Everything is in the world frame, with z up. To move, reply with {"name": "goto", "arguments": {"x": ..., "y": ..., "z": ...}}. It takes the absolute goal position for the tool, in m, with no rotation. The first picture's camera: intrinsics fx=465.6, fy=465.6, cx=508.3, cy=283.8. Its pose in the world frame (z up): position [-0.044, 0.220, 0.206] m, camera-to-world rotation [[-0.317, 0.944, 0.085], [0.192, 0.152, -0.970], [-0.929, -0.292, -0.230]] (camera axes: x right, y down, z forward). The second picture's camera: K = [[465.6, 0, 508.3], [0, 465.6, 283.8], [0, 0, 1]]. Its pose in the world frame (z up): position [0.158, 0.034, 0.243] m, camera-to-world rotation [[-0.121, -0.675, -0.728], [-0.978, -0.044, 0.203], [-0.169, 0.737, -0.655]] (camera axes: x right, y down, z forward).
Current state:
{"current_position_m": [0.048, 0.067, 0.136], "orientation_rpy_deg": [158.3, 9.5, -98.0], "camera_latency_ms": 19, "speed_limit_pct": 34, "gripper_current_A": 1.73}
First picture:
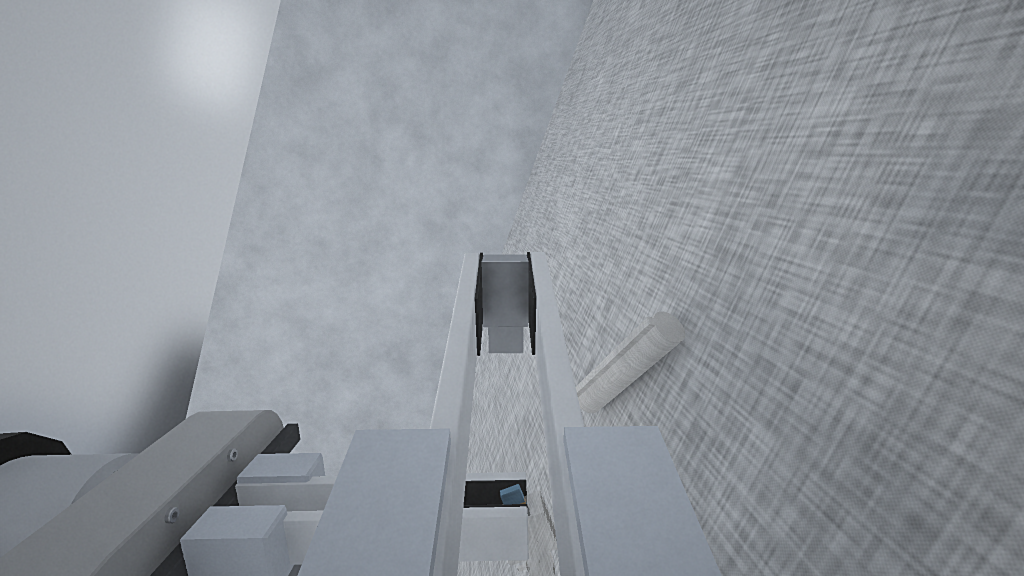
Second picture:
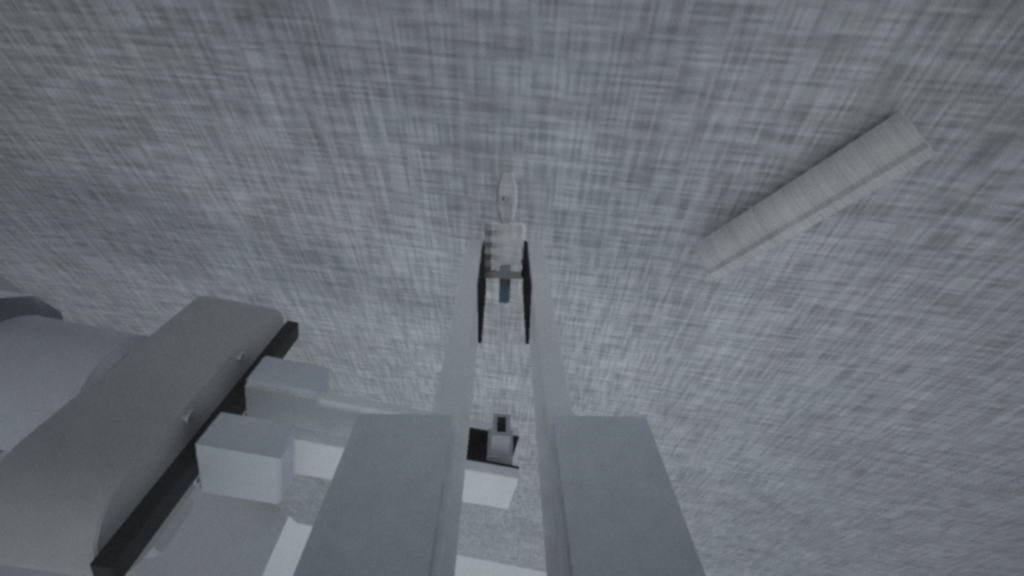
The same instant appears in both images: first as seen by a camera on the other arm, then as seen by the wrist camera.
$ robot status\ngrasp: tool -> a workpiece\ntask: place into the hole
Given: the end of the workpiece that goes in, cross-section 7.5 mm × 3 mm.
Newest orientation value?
[158.3, 9.5, -98.0]
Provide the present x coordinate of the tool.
0.048 m
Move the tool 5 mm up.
{"name": "goto", "arguments": {"x": 0.048, "y": 0.067, "z": 0.141}}
